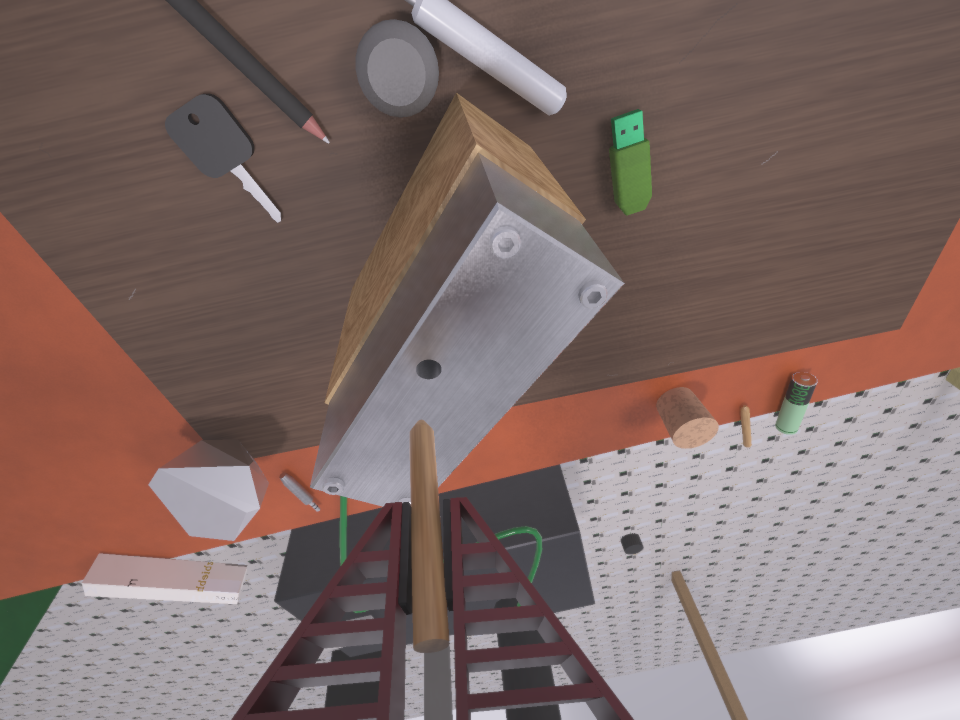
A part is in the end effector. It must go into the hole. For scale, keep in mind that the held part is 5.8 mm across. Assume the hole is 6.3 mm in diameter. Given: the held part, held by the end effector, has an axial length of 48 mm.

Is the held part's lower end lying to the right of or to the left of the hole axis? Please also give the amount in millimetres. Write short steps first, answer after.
Tip at (421, 422), hole at (428, 369)
Gap along the axis ≈ 9.1 mm
Pushed straight in, it lands at (421, 396)
Its miss has a component of 7.9 px to the left
Scale that way ≈ 4.01 px/mm
Offset = 7.9 / 4.01 = 2.0 mm
So: 2.0 mm left

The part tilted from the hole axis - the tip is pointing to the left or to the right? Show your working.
Tip at (421, 422)
30 mm back along its center line: (426, 539)
If it were straight, that would be at (421, 539)
The difference has a component of 5.5 px to the right
At about 5.33 px/mm, that's 5.5 / 5.33 = 1.0 mm
Its rear end leans asin(1.0 / 30) = 2° that way, so its tip points to the left
So: Left

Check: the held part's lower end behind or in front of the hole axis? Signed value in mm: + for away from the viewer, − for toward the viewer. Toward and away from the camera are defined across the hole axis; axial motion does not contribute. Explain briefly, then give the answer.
Tip at (421, 422), hole at (428, 369)
Gap along the axis ≈ 9.1 mm
Pushed straight in, it lands at (421, 396)
Its miss has a component of 26.9 px away from the viewer
Scale that way ≈ 2.97 px/mm
Offset = 26.9 / 2.97 = 9.1 mm
So: 9.1

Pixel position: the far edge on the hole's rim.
(428, 379)

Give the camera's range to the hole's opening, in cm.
10.9 cm

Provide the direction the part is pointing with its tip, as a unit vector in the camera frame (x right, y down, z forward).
[-0.14, -0.63, 0.76]
